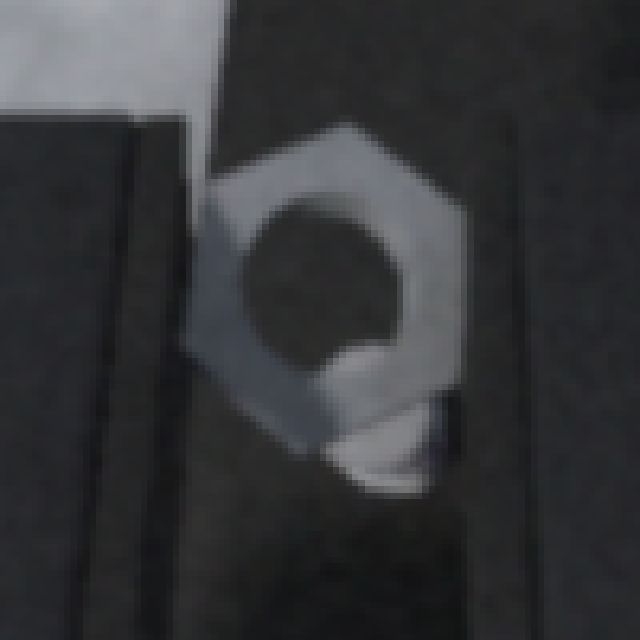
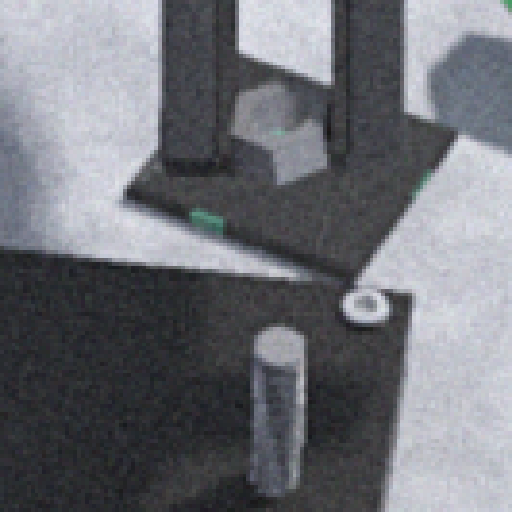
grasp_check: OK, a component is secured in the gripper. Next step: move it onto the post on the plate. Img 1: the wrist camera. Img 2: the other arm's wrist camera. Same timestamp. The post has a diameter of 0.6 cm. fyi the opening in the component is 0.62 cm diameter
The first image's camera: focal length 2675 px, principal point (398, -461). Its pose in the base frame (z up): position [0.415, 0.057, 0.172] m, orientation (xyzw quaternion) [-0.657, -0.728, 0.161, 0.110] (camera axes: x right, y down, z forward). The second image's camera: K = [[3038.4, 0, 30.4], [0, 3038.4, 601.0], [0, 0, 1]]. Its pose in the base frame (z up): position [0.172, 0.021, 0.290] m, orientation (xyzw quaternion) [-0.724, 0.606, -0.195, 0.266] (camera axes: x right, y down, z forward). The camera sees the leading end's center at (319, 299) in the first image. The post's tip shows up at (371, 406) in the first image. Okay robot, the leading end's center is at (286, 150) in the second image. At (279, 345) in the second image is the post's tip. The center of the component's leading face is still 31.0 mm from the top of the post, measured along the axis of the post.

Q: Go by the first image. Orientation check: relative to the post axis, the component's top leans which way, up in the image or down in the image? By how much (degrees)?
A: 0°

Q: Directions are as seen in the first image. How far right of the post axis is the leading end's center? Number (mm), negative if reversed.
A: 0.0

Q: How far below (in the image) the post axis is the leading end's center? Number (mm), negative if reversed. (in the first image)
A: -1.4

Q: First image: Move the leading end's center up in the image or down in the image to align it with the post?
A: down
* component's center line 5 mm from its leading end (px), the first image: (329, 283)
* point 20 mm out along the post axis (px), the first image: (341, 366)
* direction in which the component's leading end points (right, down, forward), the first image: [-0.10, 0.38, 0.92]
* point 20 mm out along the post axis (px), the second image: (283, 217)
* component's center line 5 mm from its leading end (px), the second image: (280, 114)
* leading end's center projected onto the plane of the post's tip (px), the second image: (279, 354)
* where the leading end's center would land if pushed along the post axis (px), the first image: (371, 375)
